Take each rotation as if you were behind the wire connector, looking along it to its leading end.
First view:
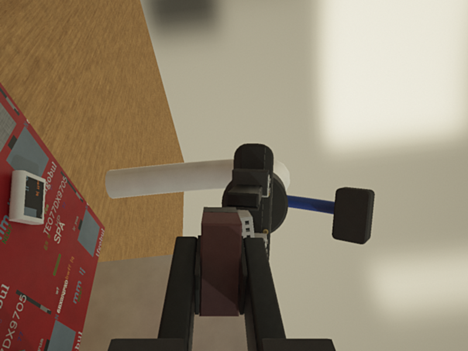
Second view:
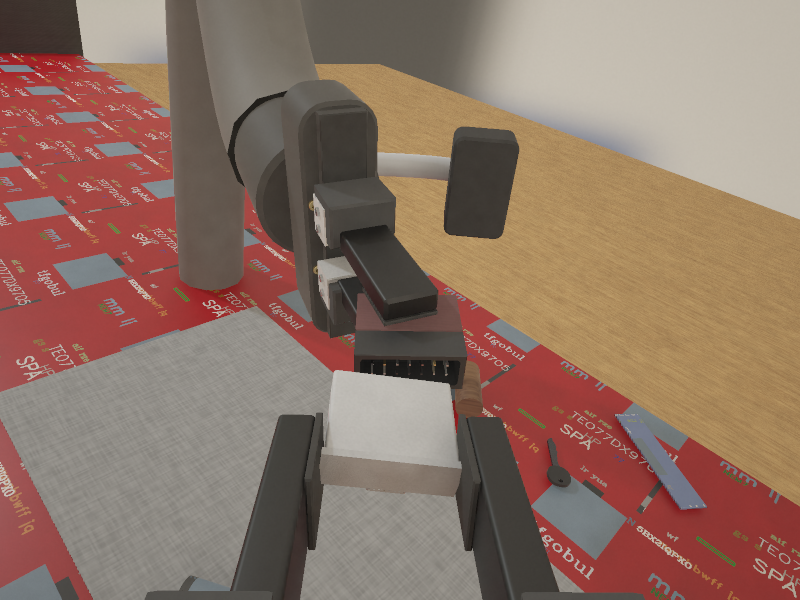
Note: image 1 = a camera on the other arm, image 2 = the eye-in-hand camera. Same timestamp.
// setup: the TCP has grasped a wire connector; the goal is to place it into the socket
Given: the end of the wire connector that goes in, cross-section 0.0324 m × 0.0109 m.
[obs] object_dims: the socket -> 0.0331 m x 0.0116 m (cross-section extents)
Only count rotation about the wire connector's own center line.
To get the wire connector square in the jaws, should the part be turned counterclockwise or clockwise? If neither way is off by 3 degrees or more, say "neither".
counterclockwise
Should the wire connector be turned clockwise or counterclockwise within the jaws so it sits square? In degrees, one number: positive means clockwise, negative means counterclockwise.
-8
